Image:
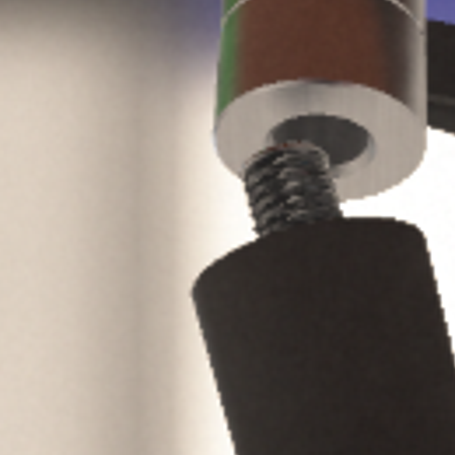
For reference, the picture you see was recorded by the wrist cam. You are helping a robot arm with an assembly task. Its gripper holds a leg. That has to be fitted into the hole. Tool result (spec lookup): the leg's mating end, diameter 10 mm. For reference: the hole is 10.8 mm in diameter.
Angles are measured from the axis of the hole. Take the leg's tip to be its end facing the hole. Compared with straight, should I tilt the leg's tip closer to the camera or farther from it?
Farther from the camera.
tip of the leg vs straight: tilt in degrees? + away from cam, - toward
-8°
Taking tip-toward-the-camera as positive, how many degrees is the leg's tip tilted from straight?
8 degrees
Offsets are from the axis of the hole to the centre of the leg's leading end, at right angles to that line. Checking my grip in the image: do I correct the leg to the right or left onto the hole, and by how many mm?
Right, 4 mm
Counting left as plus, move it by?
-4 mm
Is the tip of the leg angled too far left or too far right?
Too far left
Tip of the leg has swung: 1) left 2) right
1
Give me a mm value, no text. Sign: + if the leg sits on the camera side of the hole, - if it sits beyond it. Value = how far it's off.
5
